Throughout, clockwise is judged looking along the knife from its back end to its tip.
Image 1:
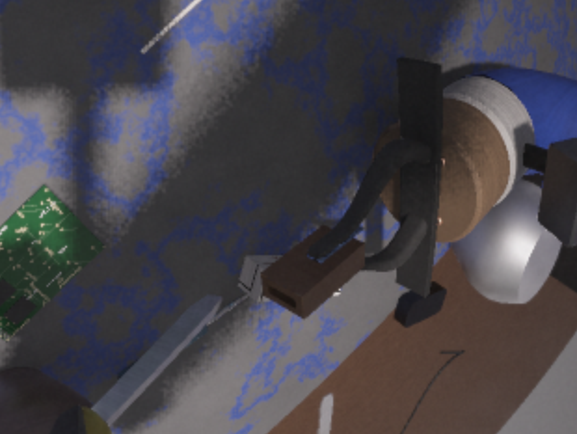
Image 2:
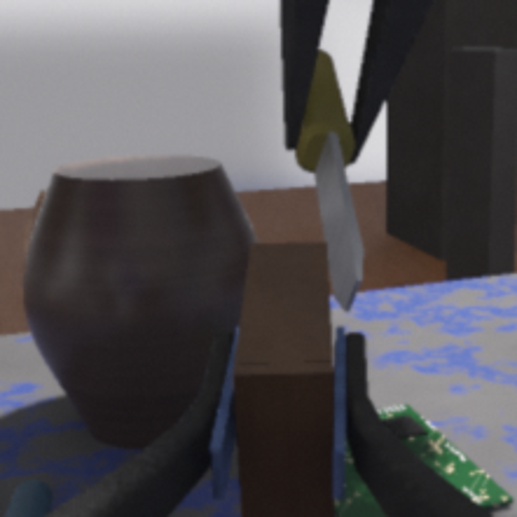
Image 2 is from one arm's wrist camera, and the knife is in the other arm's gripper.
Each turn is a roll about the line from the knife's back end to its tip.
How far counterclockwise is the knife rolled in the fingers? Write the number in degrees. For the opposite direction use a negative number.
0
